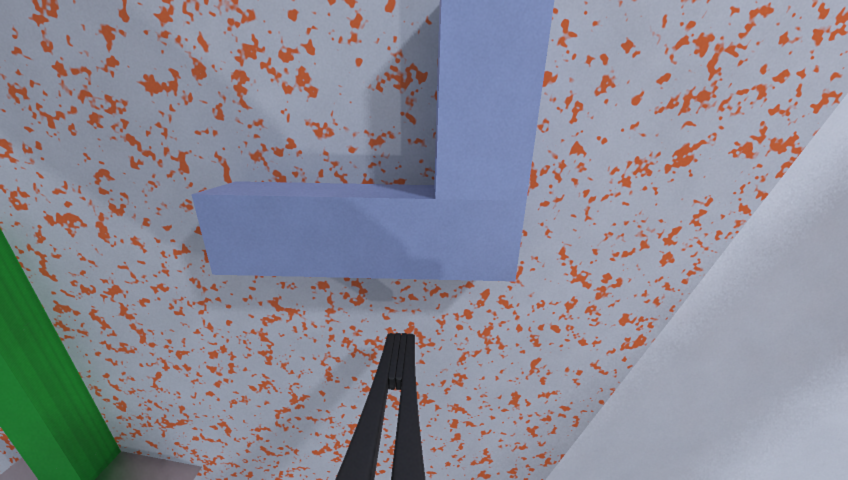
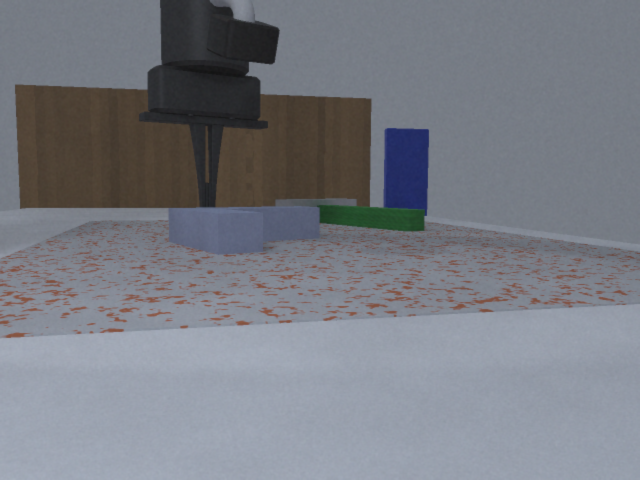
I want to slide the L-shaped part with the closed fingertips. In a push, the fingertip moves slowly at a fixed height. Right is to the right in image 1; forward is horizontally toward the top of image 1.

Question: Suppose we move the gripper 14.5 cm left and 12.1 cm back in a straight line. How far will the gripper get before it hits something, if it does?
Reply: About 17.1 cm
